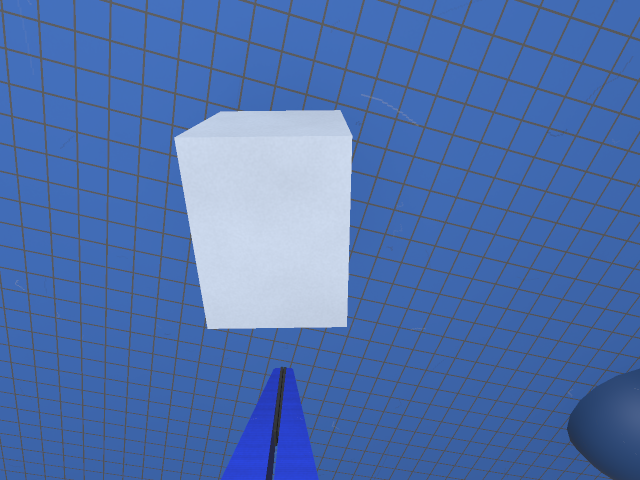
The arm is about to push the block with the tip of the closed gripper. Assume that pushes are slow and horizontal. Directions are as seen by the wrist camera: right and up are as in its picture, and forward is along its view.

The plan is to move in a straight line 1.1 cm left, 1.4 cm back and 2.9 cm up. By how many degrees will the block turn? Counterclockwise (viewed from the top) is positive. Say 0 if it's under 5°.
-7

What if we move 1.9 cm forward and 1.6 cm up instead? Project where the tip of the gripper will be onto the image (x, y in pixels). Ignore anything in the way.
(288, 317)

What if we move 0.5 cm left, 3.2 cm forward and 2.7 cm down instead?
(280, 407)

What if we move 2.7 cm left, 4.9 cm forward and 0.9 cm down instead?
(238, 355)

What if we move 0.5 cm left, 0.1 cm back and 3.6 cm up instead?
(270, 272)

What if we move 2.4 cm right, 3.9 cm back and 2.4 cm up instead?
(361, 331)

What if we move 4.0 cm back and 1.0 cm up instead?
(268, 391)

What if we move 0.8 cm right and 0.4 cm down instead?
(305, 383)

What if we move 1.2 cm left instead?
(249, 373)
